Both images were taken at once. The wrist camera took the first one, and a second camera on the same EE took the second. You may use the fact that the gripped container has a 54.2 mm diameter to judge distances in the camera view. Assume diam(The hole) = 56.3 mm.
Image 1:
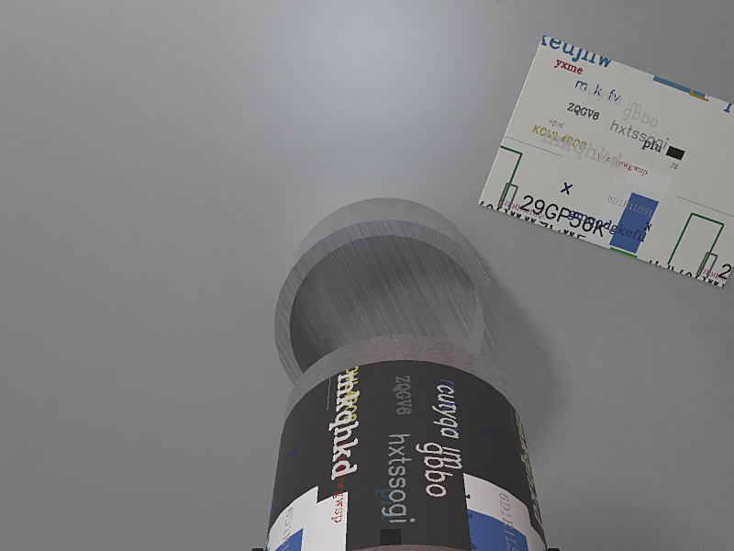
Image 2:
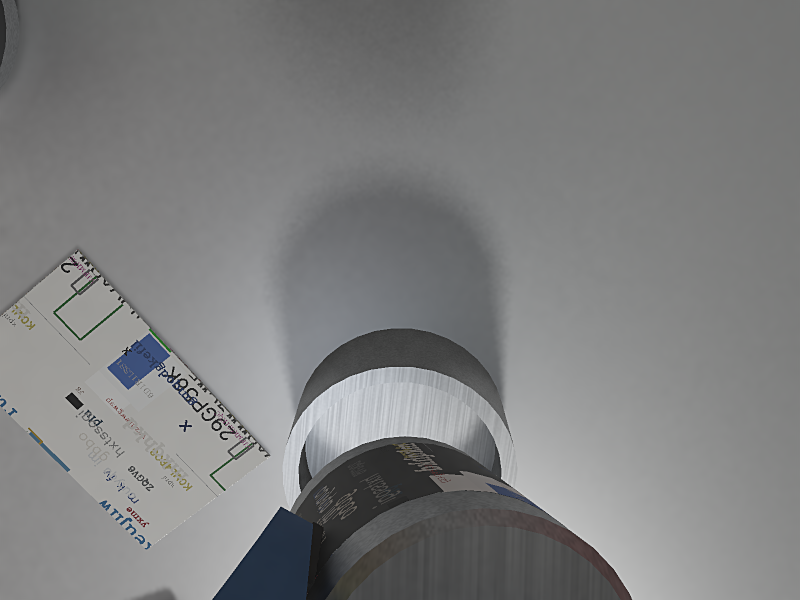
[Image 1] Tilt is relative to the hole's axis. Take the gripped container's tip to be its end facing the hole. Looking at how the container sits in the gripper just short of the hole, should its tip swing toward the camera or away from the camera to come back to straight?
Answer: Its tip should swing 19° away from the camera.
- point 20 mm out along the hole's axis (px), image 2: (399, 514)
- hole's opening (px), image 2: (400, 476)
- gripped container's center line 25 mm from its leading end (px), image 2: (422, 595)
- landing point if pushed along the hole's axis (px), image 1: (395, 345)
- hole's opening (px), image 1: (386, 329)
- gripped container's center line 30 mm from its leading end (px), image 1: (404, 526)
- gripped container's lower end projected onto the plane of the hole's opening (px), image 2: (401, 459)
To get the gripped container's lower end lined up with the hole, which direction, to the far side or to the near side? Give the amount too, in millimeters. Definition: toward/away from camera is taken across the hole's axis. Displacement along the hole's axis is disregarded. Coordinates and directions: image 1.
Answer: near side, 4.9 mm
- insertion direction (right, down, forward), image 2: [0.00, -0.29, 0.96]
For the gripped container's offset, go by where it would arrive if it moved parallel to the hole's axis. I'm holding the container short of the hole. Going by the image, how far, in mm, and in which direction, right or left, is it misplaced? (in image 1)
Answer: 2.3 mm, right
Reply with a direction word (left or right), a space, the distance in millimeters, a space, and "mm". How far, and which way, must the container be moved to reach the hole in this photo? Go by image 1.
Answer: left 2.3 mm
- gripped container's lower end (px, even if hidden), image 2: (400, 556)
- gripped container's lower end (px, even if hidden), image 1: (401, 418)
